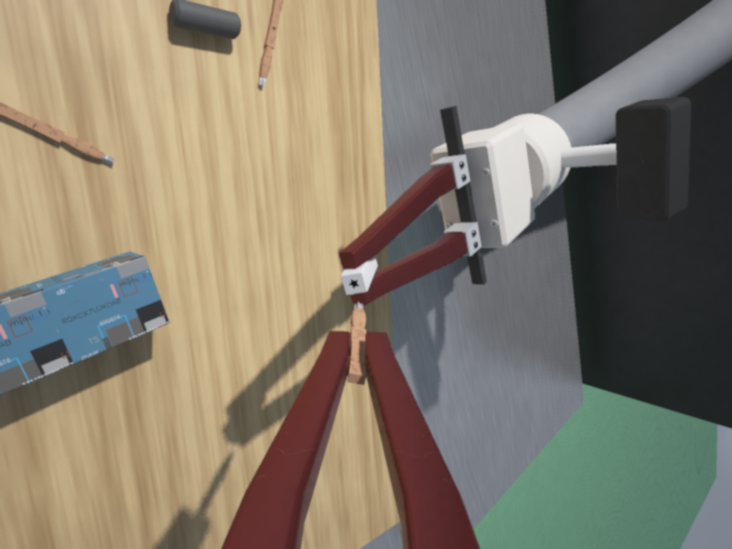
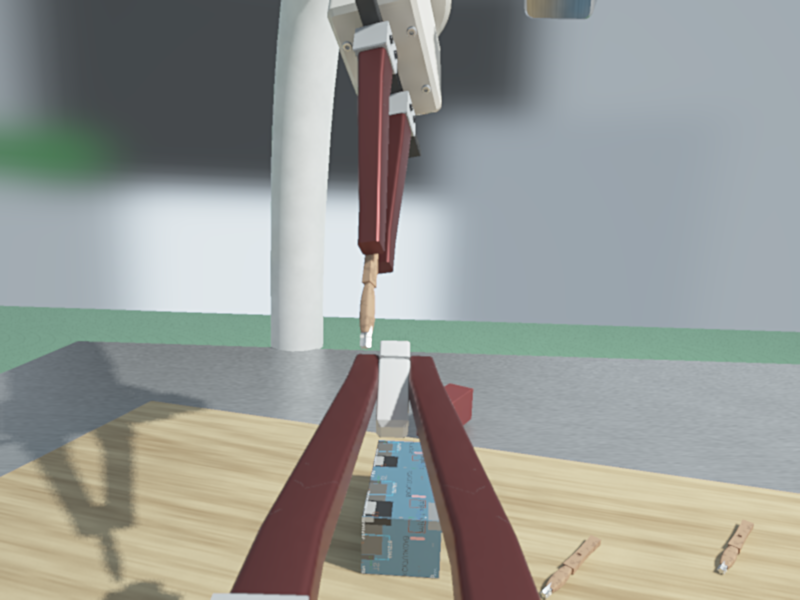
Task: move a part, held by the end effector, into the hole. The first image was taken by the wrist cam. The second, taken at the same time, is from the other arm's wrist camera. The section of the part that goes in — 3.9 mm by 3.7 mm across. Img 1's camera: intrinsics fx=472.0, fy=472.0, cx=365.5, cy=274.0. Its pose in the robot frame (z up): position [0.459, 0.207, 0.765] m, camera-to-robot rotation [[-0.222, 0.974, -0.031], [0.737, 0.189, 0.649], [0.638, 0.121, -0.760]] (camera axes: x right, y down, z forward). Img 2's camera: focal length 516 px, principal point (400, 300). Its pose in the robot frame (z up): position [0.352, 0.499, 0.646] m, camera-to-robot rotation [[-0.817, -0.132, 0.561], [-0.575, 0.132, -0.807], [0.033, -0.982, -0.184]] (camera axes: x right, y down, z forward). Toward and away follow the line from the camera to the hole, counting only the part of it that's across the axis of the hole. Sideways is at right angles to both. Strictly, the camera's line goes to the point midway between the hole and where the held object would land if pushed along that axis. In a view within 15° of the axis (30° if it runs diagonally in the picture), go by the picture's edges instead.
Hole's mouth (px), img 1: (353, 283)
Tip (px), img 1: (358, 305)
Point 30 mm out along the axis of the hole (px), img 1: (339, 313)
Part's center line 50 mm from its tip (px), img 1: (357, 360)
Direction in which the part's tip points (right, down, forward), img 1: [0.00, -0.35, 0.94]
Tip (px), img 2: (364, 347)
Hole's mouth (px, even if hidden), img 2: (394, 349)
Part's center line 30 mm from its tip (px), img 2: (369, 279)
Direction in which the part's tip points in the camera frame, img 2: [-0.03, 0.86, -0.50]
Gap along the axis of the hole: 1 mm
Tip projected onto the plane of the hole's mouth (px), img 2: (364, 348)
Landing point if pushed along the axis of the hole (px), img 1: (358, 304)

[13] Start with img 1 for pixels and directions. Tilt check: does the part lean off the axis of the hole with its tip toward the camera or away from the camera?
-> Away

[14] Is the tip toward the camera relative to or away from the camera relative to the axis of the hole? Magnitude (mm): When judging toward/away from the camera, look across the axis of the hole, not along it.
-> Away, 9 mm

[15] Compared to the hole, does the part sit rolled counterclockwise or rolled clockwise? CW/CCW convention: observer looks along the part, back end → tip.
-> Clockwise

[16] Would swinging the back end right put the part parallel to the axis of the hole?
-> No

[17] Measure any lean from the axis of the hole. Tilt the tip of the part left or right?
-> Right

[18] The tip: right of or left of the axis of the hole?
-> Right

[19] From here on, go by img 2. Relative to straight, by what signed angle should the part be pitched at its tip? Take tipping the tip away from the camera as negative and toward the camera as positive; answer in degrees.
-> +11°

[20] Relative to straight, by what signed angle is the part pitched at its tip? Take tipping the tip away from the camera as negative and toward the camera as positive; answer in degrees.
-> -11°
